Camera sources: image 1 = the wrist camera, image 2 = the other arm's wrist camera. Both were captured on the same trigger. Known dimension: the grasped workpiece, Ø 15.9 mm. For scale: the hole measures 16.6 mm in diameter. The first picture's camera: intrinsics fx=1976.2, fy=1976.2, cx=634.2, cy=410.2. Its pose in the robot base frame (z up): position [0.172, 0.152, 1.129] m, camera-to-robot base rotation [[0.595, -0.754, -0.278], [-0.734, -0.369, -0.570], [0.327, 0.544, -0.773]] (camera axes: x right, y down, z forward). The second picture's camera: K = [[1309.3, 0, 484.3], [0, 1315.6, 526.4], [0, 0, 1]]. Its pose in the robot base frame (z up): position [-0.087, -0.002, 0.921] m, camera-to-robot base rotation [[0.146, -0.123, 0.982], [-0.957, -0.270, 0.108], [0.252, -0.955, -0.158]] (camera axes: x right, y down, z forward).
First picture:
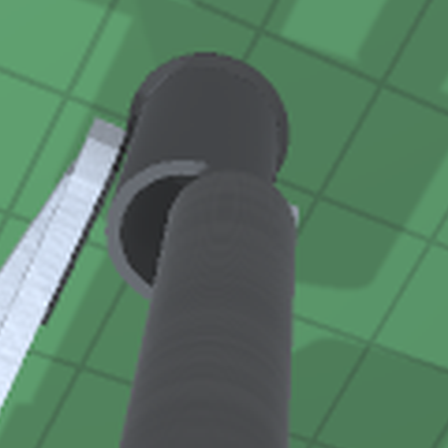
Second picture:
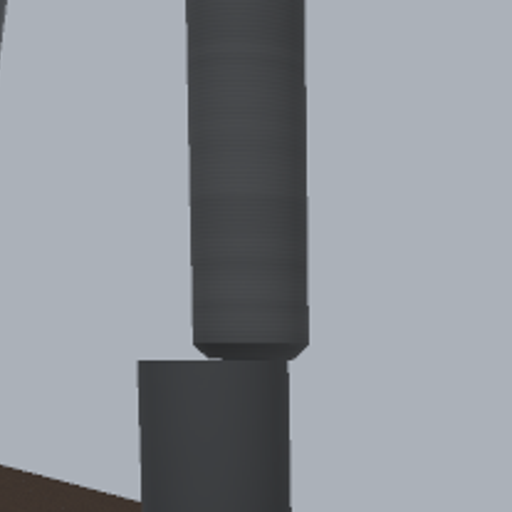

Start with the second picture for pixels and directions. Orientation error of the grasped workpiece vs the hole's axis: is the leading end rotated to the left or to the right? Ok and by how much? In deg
0°
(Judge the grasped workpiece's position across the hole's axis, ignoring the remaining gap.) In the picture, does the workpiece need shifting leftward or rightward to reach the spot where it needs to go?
It needs shifting leftward.
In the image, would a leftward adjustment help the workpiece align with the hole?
Yes
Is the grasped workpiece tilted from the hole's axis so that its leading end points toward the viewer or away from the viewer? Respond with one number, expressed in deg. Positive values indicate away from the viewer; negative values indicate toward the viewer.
-1
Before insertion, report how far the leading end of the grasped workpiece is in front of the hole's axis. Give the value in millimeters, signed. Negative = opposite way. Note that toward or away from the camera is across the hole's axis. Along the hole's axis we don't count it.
-3
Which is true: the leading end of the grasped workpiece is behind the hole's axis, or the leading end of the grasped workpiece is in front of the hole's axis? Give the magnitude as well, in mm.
behind, 3 mm
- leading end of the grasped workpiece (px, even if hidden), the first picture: [232, 225]
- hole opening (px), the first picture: [187, 236]
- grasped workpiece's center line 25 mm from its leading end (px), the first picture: [223, 297]
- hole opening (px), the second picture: [213, 360]
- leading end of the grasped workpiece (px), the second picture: [251, 359]
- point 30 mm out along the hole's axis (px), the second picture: [207, 132]
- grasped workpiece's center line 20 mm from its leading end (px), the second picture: [249, 211]
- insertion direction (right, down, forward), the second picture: [0.00, 0.99, 0.12]
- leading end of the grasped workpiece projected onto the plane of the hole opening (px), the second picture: [251, 360]
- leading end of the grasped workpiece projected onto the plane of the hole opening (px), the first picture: [232, 225]
